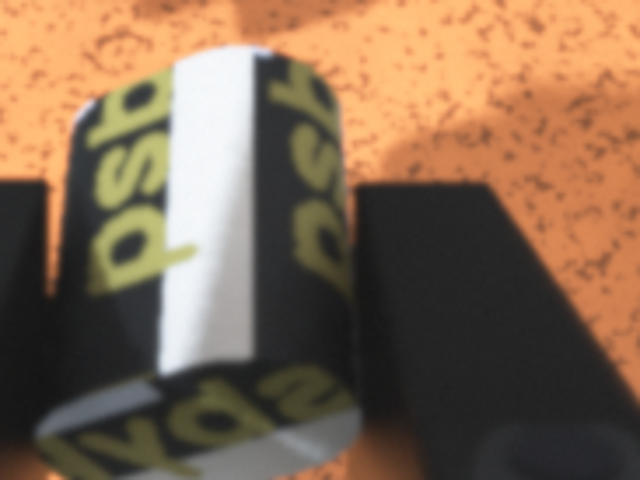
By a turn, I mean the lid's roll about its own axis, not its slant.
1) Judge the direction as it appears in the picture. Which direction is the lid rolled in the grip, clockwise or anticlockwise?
Anticlockwise
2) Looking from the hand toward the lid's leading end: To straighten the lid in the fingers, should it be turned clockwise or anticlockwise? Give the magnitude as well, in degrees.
32 degrees clockwise
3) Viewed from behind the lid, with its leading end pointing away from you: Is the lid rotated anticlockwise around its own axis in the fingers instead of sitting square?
Yes
